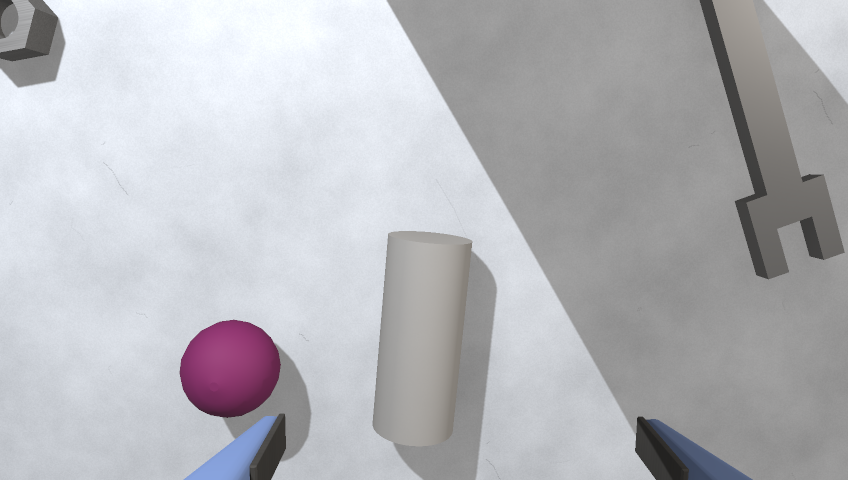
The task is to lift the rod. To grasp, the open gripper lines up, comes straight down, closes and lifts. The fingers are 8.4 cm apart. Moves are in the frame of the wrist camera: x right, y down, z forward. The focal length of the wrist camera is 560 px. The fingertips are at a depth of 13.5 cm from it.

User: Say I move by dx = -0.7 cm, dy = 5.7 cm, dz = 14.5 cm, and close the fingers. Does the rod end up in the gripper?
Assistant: No
